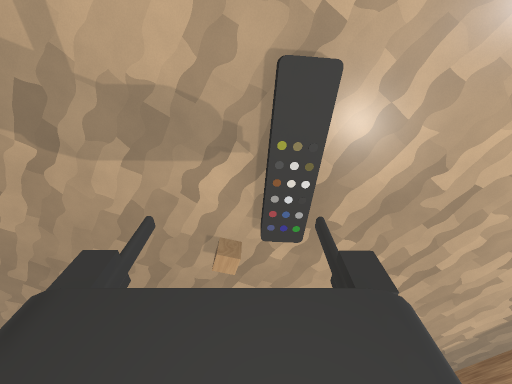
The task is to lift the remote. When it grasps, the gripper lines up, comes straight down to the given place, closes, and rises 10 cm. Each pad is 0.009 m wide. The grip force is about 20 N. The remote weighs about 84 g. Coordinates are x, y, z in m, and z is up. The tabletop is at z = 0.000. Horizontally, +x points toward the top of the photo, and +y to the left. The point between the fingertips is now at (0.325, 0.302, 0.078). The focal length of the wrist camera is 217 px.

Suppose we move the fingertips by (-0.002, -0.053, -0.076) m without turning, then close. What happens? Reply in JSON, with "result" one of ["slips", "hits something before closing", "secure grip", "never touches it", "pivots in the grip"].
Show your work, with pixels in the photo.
Open fingertips: (251, 168) and (354, 168)
Their height above the table: 0.002 m
Way in: clear.
The fingers overlap it by 0.014 m from their tips.
Width at the pads: 0.040 m
Once gripped, the pads press on it head-on.
Weight: about 84 g
Center of mass: (291, 166), 0.005 m horizontally from the middle of where it's gripped
The pads can hold that.
Answer: {"result": "secure grip"}

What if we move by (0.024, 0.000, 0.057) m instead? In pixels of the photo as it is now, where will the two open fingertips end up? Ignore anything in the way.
(57, 280) and (373, 280)

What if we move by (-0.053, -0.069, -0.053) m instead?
(269, 230) and (369, 230)

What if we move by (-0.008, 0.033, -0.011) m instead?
(112, 219) and (256, 220)
